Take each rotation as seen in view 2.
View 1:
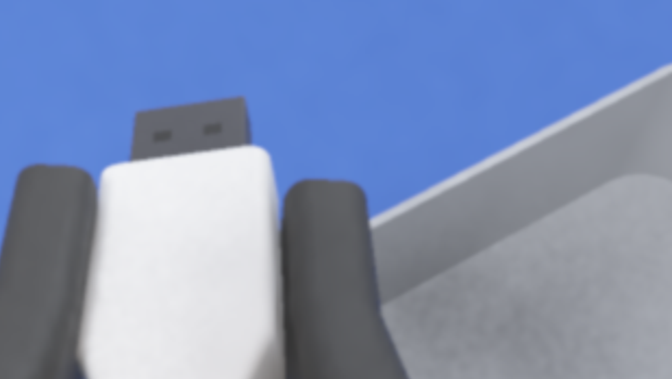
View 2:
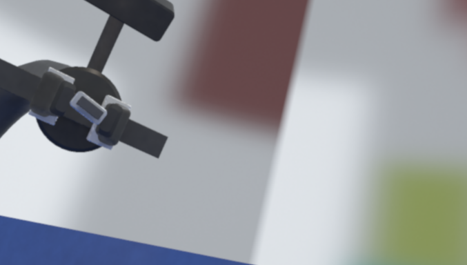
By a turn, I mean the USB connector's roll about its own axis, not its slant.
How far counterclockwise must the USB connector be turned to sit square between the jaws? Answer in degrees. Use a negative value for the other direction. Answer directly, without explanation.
13
